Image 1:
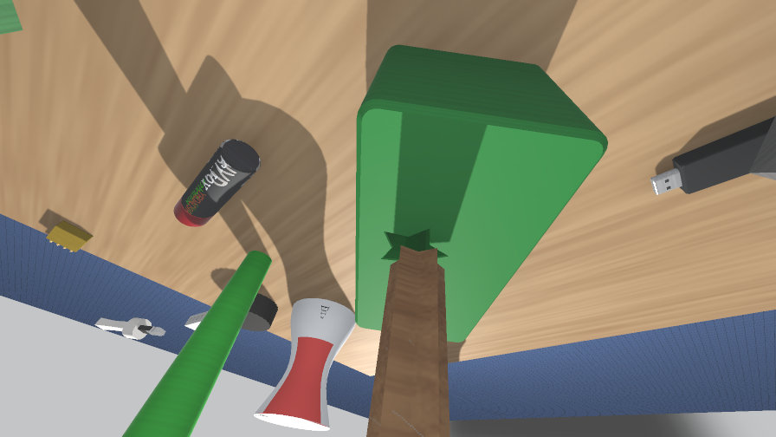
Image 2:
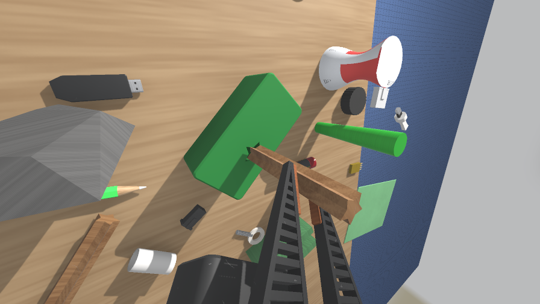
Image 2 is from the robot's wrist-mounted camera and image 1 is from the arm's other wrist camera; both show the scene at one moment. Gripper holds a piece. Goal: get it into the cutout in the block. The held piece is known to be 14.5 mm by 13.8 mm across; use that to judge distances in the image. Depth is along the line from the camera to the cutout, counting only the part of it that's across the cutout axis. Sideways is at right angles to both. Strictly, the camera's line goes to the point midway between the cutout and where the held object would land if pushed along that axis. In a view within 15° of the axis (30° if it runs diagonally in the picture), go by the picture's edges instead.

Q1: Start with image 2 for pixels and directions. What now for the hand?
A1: Twist the piece 11° counterclockwise, as seen from its tail end. Move the piece 1.7 mm to the far side. Then push it straight in.
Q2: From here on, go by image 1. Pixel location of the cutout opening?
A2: (411, 250)
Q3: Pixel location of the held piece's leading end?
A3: (417, 261)
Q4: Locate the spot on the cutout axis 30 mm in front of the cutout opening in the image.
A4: (402, 372)
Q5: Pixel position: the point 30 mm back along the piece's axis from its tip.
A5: (410, 394)
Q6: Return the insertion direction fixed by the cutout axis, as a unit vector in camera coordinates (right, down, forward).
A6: [0.11, -0.70, 0.71]
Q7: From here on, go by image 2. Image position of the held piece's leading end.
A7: (255, 153)
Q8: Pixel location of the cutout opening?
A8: (254, 153)
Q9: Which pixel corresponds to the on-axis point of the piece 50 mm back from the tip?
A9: (297, 177)
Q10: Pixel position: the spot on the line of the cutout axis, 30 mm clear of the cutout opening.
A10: (276, 166)
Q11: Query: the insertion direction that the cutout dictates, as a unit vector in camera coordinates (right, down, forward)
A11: [-0.54, -0.26, 0.80]
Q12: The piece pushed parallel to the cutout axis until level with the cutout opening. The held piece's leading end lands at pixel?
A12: (253, 152)
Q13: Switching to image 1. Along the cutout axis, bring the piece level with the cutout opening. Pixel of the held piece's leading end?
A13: (418, 251)
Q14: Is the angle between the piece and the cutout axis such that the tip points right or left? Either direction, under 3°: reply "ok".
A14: ok
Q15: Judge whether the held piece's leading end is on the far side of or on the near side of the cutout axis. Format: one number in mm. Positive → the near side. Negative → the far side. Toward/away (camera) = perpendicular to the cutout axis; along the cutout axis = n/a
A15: -0.3
